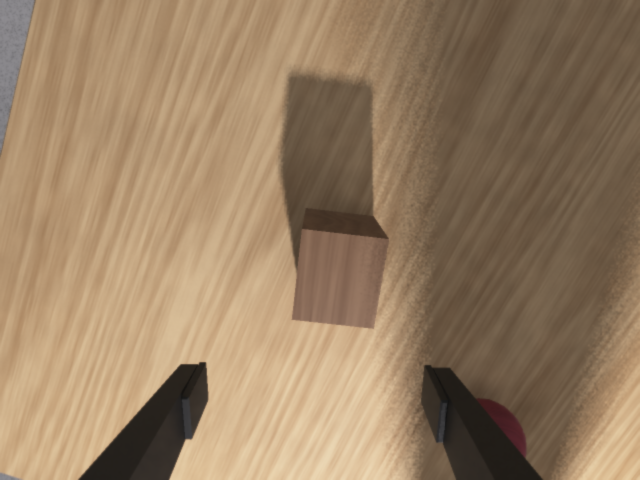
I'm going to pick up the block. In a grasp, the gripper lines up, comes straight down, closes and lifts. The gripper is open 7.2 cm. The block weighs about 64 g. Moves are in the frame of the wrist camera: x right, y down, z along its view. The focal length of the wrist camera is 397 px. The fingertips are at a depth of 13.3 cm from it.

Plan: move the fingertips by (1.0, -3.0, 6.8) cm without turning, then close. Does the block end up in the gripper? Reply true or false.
true

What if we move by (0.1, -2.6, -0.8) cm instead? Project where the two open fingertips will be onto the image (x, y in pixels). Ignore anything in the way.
(204, 306) and (432, 309)

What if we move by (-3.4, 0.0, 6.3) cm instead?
(174, 335) and (320, 337)
